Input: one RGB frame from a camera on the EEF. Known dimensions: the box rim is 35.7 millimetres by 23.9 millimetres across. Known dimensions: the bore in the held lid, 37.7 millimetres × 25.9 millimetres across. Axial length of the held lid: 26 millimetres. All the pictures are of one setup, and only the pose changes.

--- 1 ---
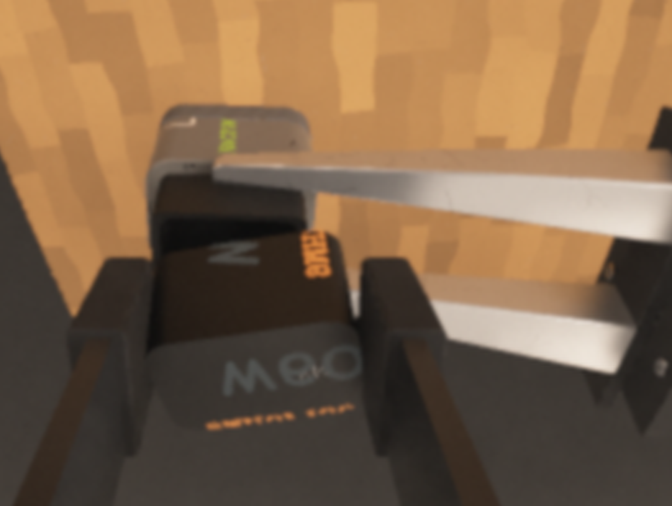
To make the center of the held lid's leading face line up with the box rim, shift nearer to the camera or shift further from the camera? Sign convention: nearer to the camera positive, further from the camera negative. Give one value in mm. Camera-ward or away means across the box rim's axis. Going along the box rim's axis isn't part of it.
1.2
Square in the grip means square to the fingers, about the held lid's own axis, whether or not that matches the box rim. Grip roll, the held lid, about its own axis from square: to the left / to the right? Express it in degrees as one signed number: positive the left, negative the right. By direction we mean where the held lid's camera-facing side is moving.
10
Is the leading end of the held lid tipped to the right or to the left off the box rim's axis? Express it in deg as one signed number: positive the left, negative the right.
2
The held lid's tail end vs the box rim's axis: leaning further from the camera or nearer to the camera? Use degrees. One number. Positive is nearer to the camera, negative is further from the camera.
-7
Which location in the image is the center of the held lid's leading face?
(254, 288)
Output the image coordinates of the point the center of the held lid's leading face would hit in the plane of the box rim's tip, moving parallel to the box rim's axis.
(254, 263)
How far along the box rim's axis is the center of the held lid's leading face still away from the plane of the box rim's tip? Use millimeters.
9.5 mm

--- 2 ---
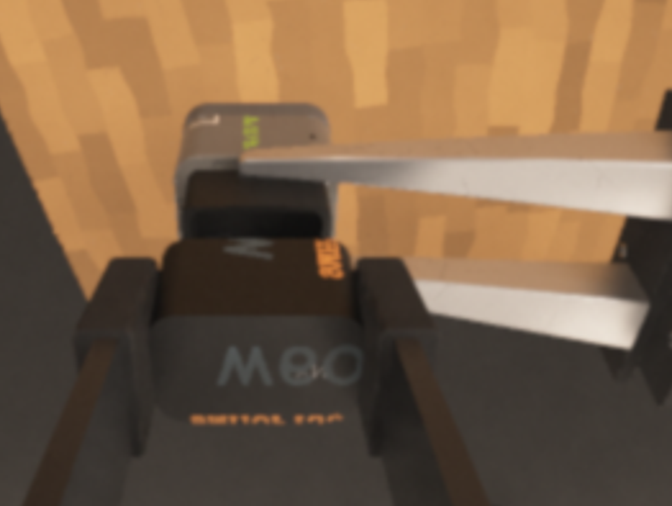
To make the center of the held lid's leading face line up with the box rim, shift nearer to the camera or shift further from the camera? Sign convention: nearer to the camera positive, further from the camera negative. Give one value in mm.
0.0
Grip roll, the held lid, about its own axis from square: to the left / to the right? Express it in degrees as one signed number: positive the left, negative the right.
0
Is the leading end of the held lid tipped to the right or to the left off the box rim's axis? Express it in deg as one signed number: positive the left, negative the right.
0
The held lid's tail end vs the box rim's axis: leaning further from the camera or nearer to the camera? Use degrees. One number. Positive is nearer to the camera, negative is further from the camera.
0
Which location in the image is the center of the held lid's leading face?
(256, 292)
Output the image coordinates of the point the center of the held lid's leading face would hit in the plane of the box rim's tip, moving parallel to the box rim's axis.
(256, 248)
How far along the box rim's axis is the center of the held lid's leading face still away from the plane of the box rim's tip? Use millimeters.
16.9 mm

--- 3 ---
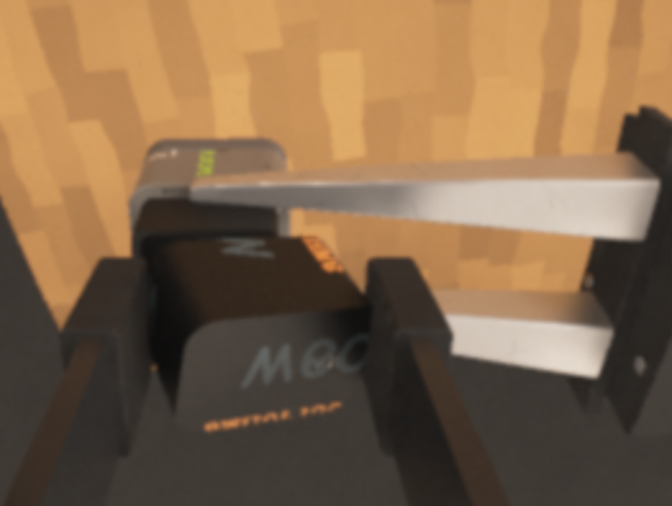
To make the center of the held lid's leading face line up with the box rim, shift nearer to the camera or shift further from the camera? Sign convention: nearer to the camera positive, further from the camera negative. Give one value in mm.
-5.0
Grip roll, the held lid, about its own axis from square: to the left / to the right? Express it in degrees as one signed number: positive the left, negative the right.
-11
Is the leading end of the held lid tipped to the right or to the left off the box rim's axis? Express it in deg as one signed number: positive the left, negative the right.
21
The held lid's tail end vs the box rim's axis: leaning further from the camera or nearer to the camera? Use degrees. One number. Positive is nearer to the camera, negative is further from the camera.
-5
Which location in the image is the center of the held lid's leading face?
(235, 292)
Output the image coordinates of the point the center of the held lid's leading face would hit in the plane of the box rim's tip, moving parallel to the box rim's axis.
(237, 258)
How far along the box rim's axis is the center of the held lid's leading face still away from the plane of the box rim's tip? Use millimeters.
15.5 mm

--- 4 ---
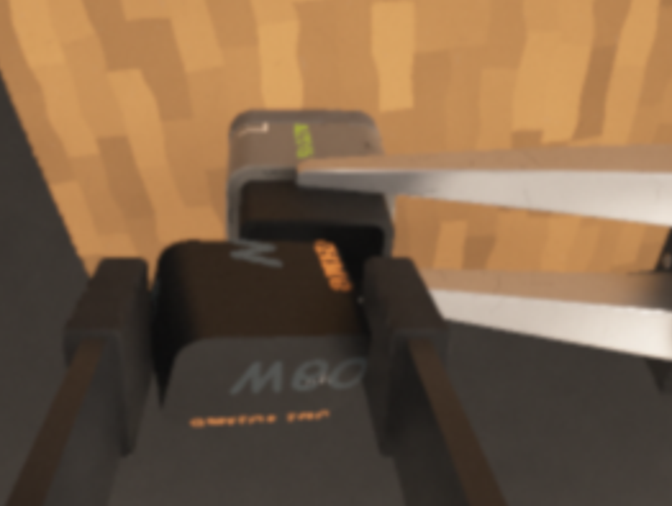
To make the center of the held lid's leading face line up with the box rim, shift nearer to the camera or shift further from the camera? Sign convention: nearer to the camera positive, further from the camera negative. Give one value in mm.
-1.3
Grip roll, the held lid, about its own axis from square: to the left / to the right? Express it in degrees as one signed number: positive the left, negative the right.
-15
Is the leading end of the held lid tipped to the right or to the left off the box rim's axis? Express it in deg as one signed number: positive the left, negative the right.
12
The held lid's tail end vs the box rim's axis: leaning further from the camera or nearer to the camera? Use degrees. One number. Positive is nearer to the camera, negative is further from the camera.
-12
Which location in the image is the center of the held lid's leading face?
(242, 287)
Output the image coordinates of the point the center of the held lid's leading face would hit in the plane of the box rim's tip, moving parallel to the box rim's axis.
(242, 261)
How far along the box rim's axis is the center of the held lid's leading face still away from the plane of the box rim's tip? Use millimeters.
9.8 mm

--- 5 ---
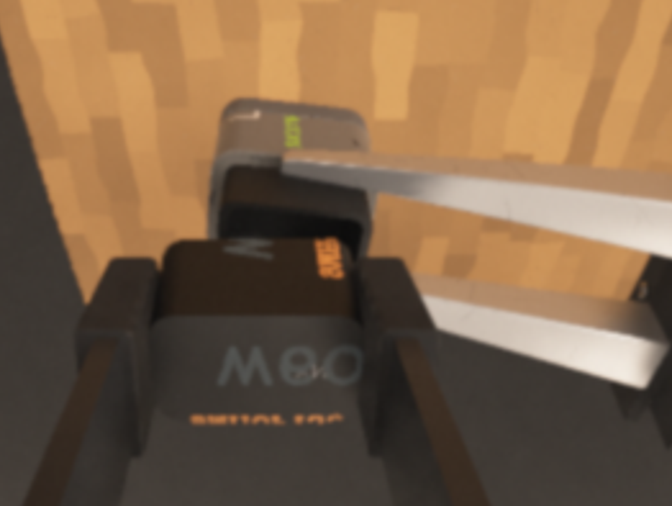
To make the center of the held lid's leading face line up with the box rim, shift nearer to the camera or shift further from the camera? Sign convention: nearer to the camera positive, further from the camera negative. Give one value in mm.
2.6
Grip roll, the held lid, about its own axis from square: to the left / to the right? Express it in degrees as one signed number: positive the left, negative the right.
0
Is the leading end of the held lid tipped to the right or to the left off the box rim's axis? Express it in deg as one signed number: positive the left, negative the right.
2
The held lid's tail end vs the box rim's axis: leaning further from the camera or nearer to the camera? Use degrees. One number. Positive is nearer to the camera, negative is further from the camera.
0
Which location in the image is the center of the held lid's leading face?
(256, 292)
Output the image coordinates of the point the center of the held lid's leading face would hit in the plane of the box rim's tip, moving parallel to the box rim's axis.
(258, 260)
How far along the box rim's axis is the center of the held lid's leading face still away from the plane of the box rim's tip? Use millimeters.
12.3 mm

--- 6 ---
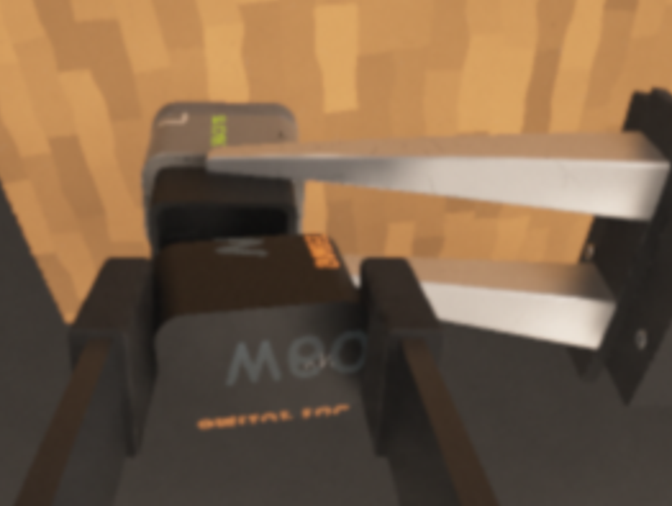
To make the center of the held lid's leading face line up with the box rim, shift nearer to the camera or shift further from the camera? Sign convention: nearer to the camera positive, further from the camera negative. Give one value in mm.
1.0
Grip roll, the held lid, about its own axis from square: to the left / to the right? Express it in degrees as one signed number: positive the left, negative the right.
0
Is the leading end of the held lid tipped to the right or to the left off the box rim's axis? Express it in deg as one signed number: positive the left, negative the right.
6
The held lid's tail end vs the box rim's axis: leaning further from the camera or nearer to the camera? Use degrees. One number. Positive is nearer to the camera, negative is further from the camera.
3
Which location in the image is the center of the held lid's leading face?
(247, 293)
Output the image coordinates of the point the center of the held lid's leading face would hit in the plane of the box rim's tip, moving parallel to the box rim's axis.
(245, 248)
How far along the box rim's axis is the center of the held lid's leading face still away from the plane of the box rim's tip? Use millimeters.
18.1 mm

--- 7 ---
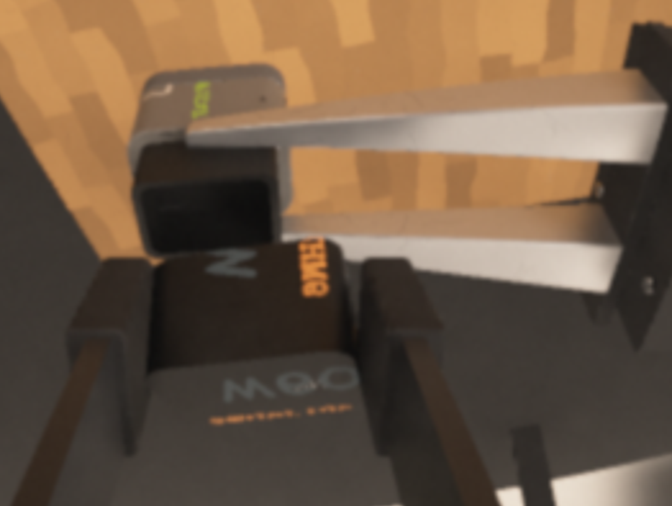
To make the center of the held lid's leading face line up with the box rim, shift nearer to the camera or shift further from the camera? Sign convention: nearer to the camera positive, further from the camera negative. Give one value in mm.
-0.8
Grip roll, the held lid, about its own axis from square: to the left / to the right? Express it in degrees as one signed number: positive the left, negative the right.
13
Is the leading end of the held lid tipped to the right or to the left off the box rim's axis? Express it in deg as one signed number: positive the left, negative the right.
1
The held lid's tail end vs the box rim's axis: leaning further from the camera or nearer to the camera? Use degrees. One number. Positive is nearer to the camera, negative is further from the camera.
-15
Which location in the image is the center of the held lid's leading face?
(255, 284)
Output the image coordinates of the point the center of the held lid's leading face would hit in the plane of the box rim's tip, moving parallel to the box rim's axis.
(254, 217)
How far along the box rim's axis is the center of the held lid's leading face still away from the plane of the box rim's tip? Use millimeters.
23.8 mm

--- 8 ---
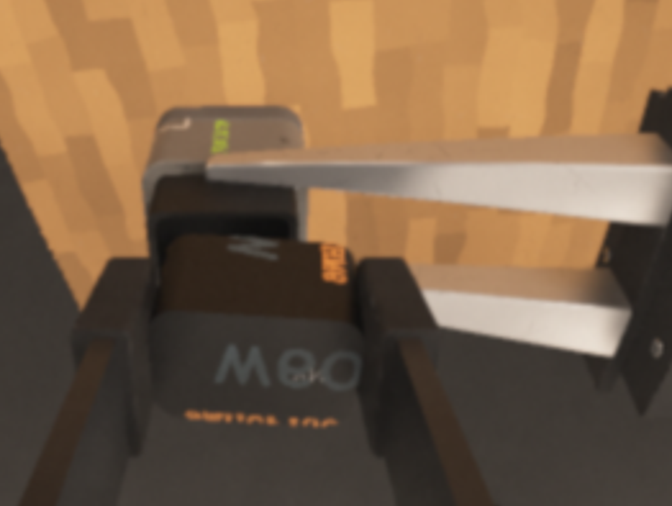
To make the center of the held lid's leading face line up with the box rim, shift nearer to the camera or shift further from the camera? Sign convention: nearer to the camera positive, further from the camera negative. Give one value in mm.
0.1
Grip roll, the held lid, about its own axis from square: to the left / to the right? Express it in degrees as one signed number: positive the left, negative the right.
-2
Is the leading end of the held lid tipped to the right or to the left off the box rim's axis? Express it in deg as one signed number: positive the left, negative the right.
-3
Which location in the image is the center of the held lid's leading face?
(259, 292)
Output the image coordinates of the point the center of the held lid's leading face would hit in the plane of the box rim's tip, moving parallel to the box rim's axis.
(259, 256)
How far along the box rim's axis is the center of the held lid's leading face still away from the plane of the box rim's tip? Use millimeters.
13.6 mm
